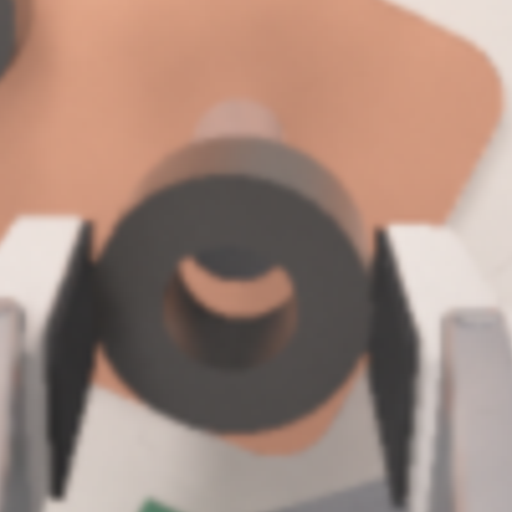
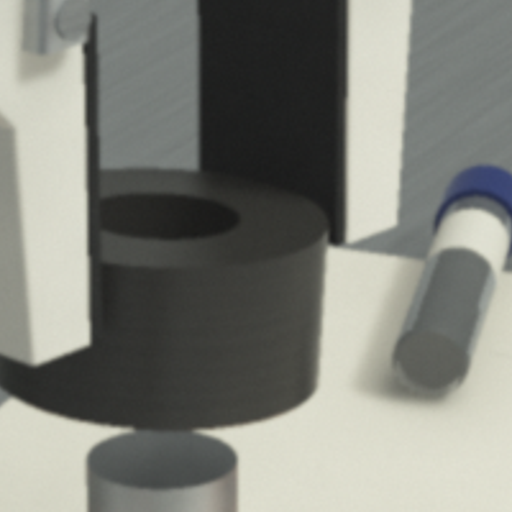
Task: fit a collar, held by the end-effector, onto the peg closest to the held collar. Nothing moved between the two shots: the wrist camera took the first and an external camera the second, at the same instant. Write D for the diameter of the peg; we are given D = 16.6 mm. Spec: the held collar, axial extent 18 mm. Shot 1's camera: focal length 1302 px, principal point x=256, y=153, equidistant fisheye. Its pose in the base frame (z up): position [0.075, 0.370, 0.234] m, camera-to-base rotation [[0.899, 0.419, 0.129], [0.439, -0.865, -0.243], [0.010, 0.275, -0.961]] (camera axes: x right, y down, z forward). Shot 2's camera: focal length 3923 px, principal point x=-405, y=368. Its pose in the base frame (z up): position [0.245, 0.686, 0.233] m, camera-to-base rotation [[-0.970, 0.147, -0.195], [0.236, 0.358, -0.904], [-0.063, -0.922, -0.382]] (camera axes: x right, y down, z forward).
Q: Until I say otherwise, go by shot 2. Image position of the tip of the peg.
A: x=161, y=458
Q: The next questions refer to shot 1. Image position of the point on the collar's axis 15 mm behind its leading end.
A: x=231, y=300
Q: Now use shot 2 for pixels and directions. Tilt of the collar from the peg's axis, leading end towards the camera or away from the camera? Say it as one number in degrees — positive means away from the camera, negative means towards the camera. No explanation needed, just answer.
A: -3
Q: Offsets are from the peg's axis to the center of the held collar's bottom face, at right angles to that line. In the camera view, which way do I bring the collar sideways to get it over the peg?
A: To the right
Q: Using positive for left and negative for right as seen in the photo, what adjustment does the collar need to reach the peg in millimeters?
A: -1 mm
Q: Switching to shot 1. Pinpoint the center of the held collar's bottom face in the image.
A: x=240, y=259
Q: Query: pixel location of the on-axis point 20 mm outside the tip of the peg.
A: x=237, y=280
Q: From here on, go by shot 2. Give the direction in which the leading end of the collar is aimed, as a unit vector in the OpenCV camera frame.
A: [0.00, 0.94, 0.34]
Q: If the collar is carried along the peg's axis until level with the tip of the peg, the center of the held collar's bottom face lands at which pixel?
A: x=153, y=457
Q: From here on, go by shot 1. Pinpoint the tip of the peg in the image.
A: x=238, y=230
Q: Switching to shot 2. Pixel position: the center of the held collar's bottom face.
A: x=153, y=374
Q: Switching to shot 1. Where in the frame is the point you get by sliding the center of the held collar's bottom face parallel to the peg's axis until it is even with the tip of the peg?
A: x=241, y=235
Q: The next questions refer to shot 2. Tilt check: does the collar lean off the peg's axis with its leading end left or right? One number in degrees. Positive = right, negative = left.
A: -3
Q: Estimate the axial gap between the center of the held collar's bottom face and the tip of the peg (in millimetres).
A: 10 mm
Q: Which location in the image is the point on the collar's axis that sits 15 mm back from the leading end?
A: x=159, y=243
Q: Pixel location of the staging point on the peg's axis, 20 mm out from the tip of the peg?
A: x=160, y=290
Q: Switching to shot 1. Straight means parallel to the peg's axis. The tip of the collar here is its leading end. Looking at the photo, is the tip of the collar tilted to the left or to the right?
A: To the right.
